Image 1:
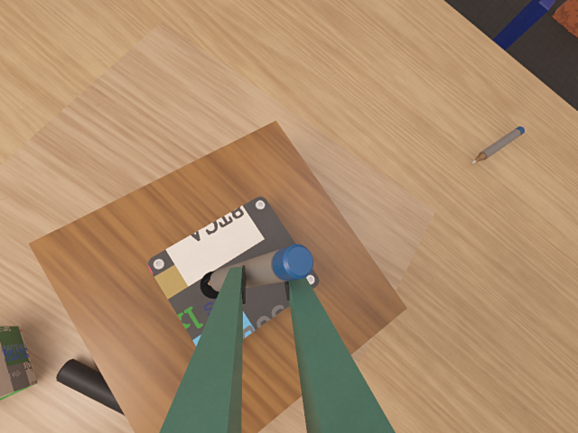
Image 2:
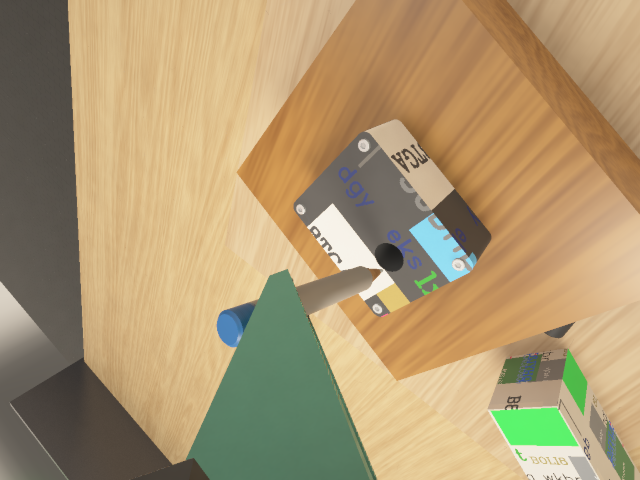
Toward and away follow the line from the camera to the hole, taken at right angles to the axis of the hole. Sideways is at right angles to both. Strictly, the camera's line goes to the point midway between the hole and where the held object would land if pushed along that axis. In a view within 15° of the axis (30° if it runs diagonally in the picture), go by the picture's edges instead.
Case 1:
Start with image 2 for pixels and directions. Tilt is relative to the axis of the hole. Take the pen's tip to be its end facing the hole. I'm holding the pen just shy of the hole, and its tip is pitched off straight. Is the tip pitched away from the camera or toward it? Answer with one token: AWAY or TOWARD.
AWAY

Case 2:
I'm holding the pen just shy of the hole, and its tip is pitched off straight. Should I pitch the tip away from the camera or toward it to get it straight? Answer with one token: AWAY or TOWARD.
TOWARD

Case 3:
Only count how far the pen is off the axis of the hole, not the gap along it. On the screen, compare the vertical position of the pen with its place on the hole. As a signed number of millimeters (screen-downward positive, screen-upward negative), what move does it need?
-2.3 mm

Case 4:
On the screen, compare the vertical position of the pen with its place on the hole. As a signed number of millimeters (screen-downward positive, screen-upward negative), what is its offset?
+2.3 mm

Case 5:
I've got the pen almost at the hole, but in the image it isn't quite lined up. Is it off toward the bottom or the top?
bottom

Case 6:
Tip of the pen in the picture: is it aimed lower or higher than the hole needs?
lower

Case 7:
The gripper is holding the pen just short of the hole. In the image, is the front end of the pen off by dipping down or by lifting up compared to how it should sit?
down

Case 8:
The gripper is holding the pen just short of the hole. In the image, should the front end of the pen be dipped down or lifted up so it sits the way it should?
up
